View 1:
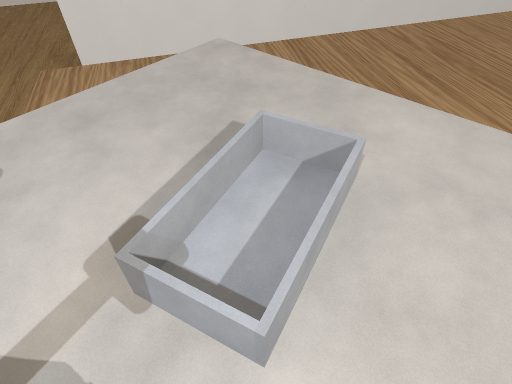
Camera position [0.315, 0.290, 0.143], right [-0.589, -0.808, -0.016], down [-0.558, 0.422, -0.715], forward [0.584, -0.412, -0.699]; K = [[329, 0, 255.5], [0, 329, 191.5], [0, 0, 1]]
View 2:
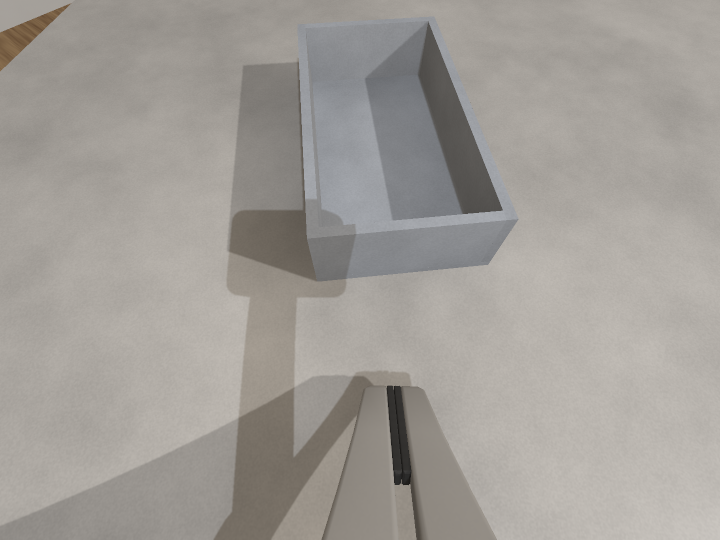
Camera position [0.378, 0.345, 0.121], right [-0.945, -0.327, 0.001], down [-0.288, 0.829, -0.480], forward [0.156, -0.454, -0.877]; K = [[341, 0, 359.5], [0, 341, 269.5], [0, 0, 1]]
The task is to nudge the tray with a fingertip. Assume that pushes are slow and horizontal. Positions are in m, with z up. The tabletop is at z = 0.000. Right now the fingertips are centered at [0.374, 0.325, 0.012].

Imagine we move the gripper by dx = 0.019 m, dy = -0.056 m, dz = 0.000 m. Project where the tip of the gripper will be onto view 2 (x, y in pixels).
[386, 232]

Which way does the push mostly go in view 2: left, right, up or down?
up

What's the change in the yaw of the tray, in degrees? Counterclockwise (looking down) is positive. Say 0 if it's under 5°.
0

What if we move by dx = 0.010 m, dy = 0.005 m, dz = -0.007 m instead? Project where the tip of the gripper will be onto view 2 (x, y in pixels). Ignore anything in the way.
[358, 399]
